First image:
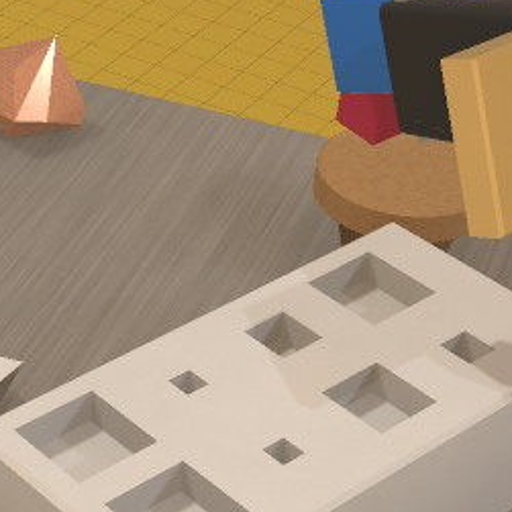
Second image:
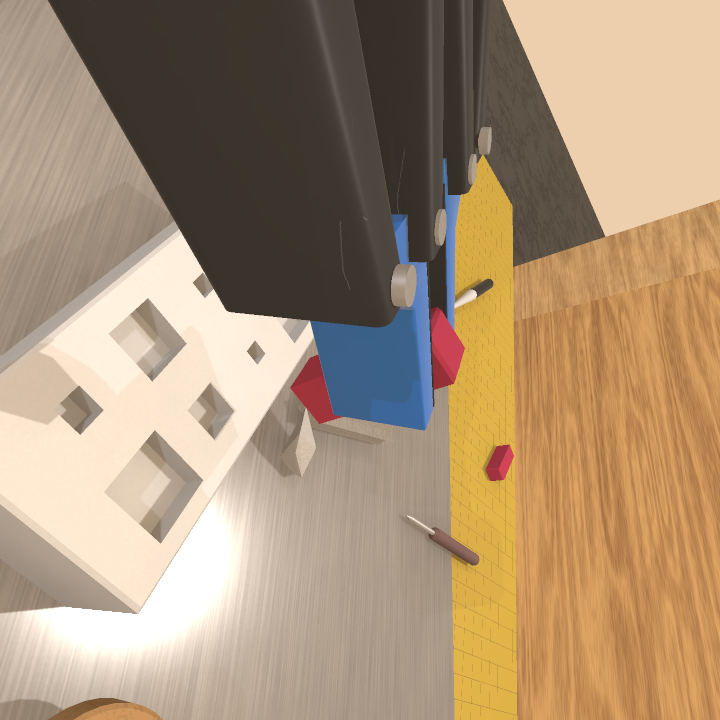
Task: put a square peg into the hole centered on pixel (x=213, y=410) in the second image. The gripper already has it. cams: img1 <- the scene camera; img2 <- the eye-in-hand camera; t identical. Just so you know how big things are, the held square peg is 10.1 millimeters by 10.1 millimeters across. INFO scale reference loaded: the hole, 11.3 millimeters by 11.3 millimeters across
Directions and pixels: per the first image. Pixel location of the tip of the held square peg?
x=373, y=127
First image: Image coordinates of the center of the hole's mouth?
x=283, y=333
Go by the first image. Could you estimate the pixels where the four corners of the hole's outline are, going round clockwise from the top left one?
x=244, y=330, x=283, y=310, x=322, y=336, x=283, y=357
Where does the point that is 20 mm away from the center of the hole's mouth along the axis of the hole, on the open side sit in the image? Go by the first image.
x=293, y=251
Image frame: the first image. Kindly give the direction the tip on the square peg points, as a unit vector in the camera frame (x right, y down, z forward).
[-0.05, 0.73, 0.68]
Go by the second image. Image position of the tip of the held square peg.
x=312, y=391
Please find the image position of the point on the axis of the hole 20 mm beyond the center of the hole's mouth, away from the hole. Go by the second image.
x=263, y=398
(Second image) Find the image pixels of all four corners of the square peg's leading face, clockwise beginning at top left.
x=308, y=362, x=331, y=393, x=316, y=420, x=290, y=389
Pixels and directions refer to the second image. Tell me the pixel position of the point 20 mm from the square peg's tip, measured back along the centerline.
x=389, y=364
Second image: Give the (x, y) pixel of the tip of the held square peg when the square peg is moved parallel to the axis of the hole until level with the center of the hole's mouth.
x=176, y=424
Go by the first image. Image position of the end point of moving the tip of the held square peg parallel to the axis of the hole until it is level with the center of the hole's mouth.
x=343, y=327
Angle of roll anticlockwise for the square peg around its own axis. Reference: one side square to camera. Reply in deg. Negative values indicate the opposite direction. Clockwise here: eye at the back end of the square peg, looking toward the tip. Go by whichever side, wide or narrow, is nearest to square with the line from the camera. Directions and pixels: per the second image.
28
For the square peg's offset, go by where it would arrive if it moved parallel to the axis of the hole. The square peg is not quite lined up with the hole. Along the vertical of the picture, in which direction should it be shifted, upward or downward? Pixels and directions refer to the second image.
Upward
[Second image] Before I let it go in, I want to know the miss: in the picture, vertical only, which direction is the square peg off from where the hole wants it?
Down
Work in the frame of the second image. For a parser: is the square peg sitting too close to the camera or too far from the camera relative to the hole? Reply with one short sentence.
It is too close to the camera.
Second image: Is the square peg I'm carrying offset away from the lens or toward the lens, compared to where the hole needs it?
It's offset toward the lens.
